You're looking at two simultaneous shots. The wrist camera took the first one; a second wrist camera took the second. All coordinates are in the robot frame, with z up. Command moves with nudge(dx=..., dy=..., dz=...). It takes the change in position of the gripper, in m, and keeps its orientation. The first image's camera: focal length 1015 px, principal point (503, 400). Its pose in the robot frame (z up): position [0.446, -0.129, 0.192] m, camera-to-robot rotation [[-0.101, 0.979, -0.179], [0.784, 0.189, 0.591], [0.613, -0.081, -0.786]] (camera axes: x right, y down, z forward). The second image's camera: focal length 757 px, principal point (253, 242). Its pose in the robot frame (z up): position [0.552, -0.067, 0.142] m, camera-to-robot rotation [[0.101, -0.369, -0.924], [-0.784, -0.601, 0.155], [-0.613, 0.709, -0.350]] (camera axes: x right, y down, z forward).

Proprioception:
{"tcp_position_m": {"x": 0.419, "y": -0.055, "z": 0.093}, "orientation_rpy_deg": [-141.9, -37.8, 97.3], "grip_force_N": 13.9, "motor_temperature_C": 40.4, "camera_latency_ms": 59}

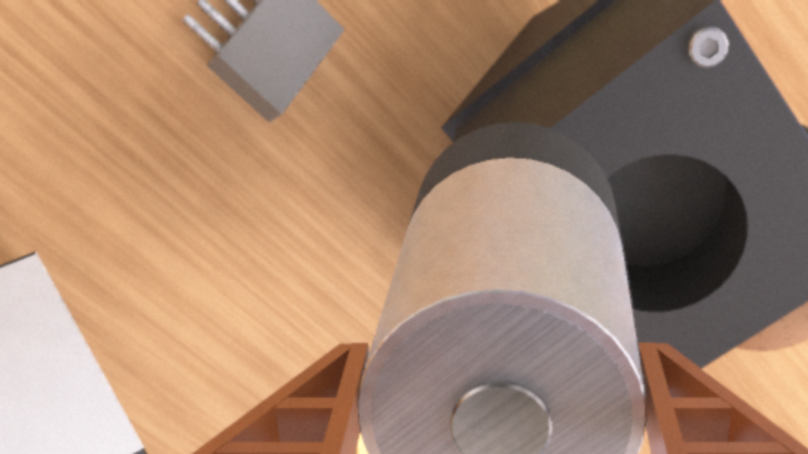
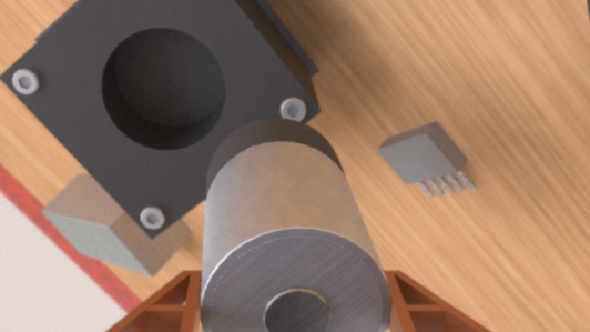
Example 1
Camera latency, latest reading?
59 ms
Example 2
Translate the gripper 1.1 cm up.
nudge(dx=0.000, dy=0.000, dz=0.011)
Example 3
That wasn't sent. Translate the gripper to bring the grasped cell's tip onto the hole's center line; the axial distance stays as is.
nudge(dx=0.008, dy=0.030, dz=0.011)
